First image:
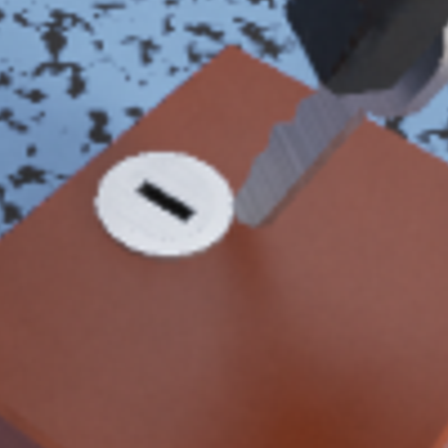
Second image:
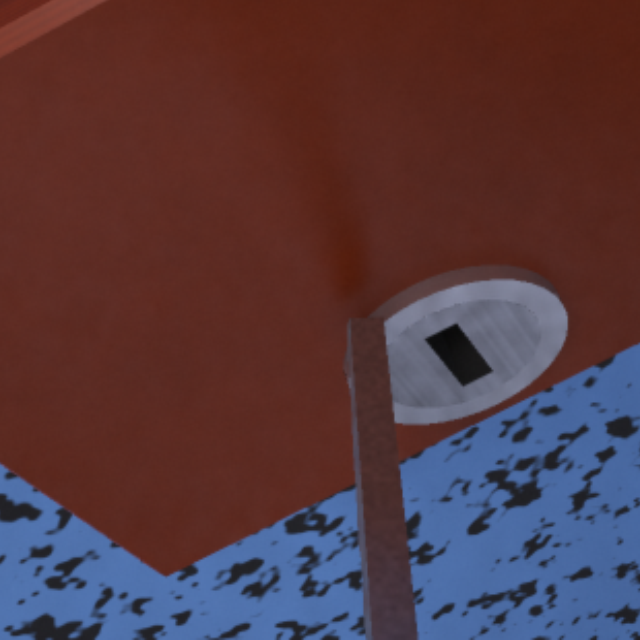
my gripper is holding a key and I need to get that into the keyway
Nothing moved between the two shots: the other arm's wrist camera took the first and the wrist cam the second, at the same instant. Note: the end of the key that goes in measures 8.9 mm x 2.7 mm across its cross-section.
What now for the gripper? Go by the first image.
Tilt the key's back end 18.7° left and 6.4° away from the camera, pivoting on its tip. Twist it 27.2° counterclockwise, as seen from its back end. Move the key 0.011 m left and 0.001 m away from the camera. Then guide it straight in.
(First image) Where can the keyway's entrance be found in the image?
x=165, y=201
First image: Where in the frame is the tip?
x=241, y=210
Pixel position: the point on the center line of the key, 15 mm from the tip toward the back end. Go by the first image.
x=287, y=155
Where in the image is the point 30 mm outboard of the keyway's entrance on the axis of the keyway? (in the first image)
x=179, y=44
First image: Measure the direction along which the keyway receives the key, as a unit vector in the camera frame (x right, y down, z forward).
[-0.10, 0.68, 0.73]
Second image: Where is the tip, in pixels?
x=364, y=337
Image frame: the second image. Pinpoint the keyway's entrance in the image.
x=459, y=355
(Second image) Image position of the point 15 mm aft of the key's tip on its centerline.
x=376, y=480
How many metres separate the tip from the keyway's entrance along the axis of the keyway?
0.001 m
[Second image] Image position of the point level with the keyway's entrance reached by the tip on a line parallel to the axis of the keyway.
x=361, y=329
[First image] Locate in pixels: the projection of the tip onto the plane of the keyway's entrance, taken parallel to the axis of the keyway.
x=240, y=214
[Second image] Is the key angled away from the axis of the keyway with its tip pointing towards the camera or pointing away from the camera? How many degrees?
18.1° away
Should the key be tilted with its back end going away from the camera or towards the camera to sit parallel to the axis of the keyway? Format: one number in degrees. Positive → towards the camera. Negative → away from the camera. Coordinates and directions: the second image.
-18.1
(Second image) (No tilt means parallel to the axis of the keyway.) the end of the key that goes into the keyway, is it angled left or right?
right
